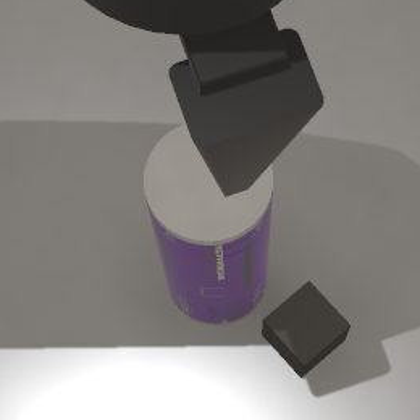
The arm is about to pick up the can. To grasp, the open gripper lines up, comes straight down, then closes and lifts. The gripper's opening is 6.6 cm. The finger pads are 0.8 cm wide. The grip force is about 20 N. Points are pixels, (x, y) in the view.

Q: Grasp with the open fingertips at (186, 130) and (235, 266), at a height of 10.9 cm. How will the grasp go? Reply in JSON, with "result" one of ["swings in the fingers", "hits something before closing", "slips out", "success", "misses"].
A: {"result": "success"}
